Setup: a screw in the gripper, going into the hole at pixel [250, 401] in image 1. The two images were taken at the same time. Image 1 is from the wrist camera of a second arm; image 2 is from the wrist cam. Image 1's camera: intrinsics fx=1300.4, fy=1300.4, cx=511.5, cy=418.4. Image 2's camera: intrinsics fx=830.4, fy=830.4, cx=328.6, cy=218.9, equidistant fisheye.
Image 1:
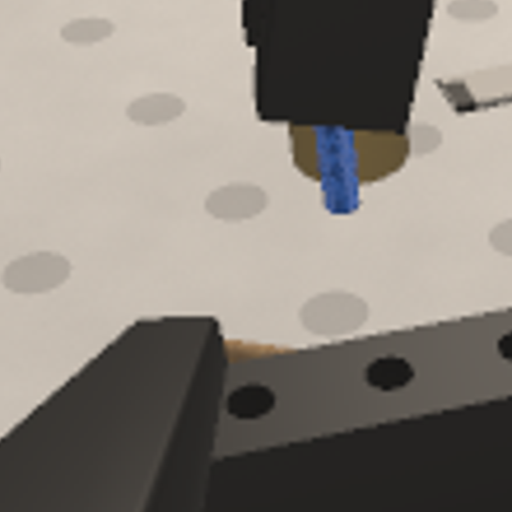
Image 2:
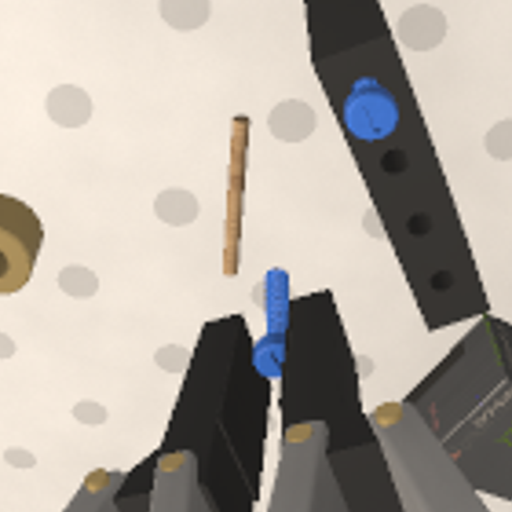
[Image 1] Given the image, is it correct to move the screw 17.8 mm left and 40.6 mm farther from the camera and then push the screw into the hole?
Not yet. That move goes the wrong way. Move the screw 17.8 mm left and 40.6 mm closer to the camera. Then guide it straight in.
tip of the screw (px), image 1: (342, 204)
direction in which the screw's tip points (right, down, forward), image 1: [0.00, 0.70, 0.71]
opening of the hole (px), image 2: (442, 280)
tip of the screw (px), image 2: (276, 276)
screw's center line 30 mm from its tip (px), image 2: (279, 358)
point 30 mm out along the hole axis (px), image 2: (463, 359)
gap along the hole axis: 2.5 mm
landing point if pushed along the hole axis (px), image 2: (276, 270)
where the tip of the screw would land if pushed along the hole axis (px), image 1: (343, 217)
